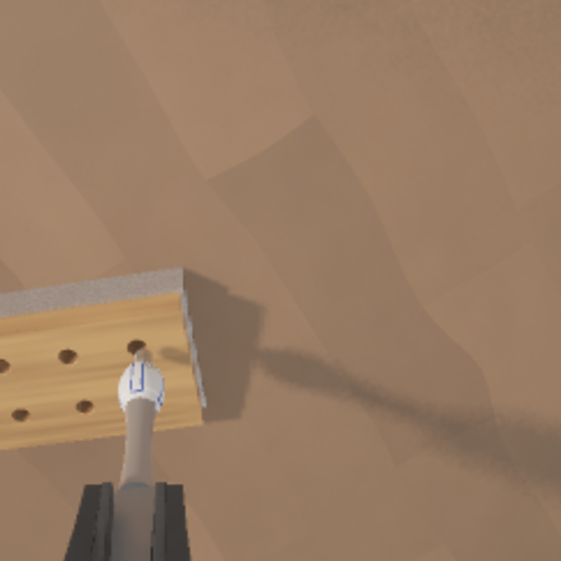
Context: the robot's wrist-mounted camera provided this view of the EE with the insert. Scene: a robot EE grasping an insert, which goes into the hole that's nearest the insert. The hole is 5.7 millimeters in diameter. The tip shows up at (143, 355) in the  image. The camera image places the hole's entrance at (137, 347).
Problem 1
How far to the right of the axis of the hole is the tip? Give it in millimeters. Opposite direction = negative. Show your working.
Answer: Tip at (143, 355), hole at (137, 347)
Gap along the axis ≈ 4.0 mm
Pushed straight in, it lands at (144, 346)
Its miss has a component of 7.0 px to the right
Scale that way ≈ 3.47 px/mm
Offset = 7.0 / 3.47 = 2.0 mm
So: 2.0
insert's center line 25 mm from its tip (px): (140, 420)
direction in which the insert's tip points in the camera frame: [-0.01, -0.54, 0.84]
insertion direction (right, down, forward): [-0.01, -0.54, 0.84]
